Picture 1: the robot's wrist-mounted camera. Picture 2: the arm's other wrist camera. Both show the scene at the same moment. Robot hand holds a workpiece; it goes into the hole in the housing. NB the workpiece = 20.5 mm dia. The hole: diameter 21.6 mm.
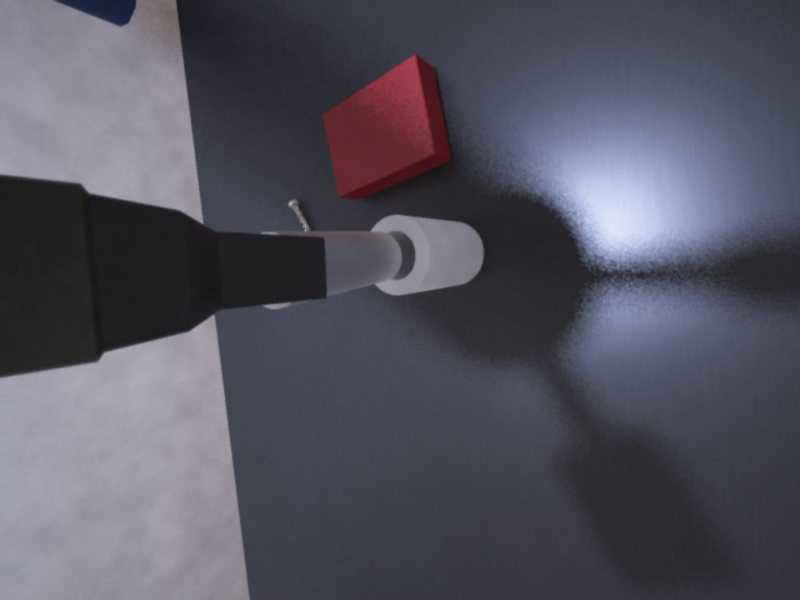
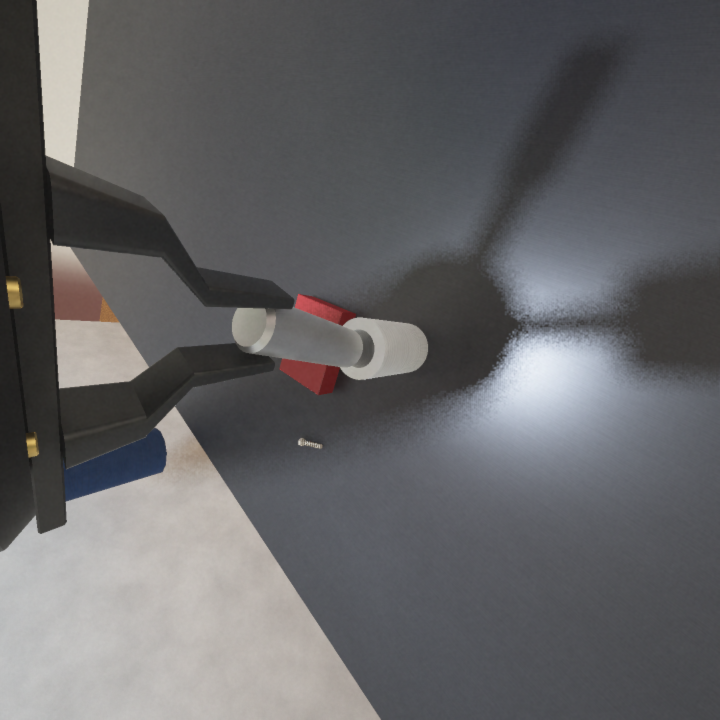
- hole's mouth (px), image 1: (395, 255)

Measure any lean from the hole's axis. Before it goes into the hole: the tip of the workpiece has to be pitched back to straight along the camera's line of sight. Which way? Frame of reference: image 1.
Toward the lens

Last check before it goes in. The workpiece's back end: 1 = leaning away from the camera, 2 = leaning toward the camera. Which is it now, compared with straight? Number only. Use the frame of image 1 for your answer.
2
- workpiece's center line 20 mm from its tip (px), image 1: (356, 259)
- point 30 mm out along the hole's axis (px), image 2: (321, 349)

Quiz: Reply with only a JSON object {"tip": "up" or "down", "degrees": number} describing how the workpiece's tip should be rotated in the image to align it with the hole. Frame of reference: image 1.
{"tip": "down", "degrees": 3}

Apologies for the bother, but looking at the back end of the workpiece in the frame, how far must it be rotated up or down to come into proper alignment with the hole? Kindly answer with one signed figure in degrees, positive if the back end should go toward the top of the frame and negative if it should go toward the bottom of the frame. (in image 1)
+3°
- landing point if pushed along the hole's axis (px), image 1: (395, 256)
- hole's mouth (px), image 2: (358, 348)
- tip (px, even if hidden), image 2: (347, 348)
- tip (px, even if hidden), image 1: (381, 256)
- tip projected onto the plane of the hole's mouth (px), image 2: (358, 348)
